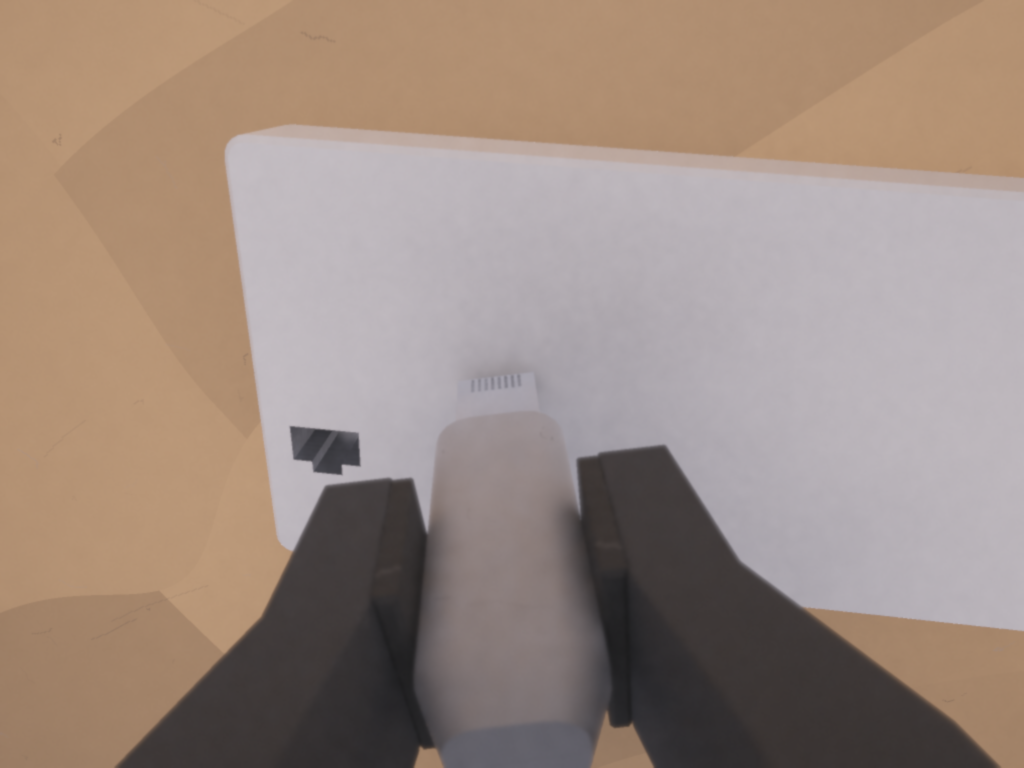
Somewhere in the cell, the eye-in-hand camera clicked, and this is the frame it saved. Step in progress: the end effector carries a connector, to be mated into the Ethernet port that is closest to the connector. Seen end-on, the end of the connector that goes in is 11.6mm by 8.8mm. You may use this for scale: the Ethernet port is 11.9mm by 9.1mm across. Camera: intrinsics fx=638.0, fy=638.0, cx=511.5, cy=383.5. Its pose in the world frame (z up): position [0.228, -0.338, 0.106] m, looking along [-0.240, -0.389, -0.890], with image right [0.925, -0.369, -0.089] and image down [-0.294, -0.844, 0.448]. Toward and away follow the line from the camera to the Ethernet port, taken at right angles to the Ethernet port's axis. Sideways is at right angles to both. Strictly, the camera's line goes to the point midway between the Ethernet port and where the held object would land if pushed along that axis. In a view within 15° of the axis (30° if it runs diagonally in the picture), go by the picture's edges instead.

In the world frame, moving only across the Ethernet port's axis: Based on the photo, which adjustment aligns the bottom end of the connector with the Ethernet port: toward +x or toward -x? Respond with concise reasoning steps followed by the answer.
Move to the right ≈ -21.6 mm, along [0.68, -0.73, 0.00]
Move away from the viewer ≈ 24.2 mm, along [-0.73, -0.68, 0.00]
x: -21.6 × 0.68 + 24.2 × -0.73 = -32.4 mm
Final answer: -x
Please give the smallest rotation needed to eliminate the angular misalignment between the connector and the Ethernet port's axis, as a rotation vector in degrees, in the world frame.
[-7, -6, 0]
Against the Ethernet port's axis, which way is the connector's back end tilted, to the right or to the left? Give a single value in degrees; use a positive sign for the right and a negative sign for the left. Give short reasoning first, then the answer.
Tip at x=498, y=394
50 mm back along its center line: x=514, y=693
If it were straight, that would be at x=435, y=665
The difference has a component of 86.0 px to the right
At about 11.31 px/mm, that's 86.0 / 11.31 = 7.6 mm
Its back end leans asin(7.6 / 50) = 9° that way, so its tip points to the left
Final answer: 9
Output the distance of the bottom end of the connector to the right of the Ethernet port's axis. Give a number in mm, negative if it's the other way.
21.6
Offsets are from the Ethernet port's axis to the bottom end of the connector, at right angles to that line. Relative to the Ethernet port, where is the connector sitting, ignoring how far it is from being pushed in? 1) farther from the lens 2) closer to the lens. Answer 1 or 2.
2
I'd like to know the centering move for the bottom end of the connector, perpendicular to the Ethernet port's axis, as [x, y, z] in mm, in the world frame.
[-32.4, -0.5, 0.0]
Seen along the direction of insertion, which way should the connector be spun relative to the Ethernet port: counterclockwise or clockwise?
It should be spun clockwise.
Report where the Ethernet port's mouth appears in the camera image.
x=325, y=446
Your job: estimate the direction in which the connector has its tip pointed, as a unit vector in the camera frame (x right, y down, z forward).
[-0.05, -0.51, 0.86]
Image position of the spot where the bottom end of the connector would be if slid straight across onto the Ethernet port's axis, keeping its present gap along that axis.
x=321, y=452
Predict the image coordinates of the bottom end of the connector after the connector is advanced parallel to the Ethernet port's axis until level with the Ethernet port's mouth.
x=499, y=388
